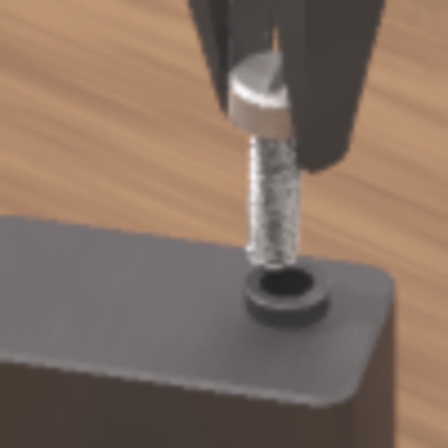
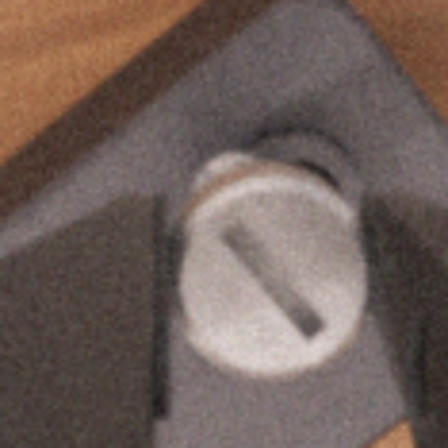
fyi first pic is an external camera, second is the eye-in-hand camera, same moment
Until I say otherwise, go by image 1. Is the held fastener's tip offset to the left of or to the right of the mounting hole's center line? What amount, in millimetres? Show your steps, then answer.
Tip at x=272, y=254, mounting hole at x=287, y=282
Gap along the axis ≈ 1.5 mm
Pushed straight in, it lands at x=272, y=263
Its miss has a component of 14.7 px to the left
Scale that way ≈ 6.45 px/mm
Offset = 14.7 / 6.45 = 2.3 mm
=> left, 2.3 mm
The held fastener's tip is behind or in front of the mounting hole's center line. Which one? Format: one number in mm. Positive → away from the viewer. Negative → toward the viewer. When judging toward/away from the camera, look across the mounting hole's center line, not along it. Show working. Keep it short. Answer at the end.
Image 1: tip at x=272, y=254, mounting hole at x=287, y=282
Image 2: tip at x=235, y=196, mounting hole at x=296, y=207
Let g be the gap along the axis, d the offset away from image 1's camera, and s the offset to the right in image 1
s ≈ -2.3 mm
In image 1 it looks 4.3 mm out along the axis: 0.83 g + 0.56 d = 4.3
In image 2 it looks -2.8 mm out along the axis: 0.25 g - 0.82 d - 0.52 s = -2.8
Solving: g = 1.6 mm, d = 5.4 mm
=> +5.4
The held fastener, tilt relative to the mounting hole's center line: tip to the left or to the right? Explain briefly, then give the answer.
Tip at x=272, y=254
30 mm back along its center line: x=280, y=87
If it were straight, that would be at x=270, y=87
The difference has a component of 9.9 px to the right
At about 6.63 px/mm, that's 9.9 / 6.63 = 1.5 mm
Its rear end leans asin(1.5 / 30) = 3° that way, so its tip points to the left
=> left
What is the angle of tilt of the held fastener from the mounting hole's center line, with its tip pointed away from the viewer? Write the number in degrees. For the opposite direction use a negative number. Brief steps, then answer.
If it were straight, the held fastener would be seen about 57° from end-on
It's seen about 56° from end-on
Its rear end leans 57 - 56 = 1° toward the viewer, so its tip points away from the viewer
=> +1
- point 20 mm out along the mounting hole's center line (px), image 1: x=286, y=171
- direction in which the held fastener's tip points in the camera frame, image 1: [-0.08, 0.74, 0.67]
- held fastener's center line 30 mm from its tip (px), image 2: x=271, y=274
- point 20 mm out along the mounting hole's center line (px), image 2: x=318, y=266
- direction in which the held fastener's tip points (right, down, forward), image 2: [-0.03, -0.11, 0.99]
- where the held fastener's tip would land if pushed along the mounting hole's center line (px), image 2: x=234, y=192
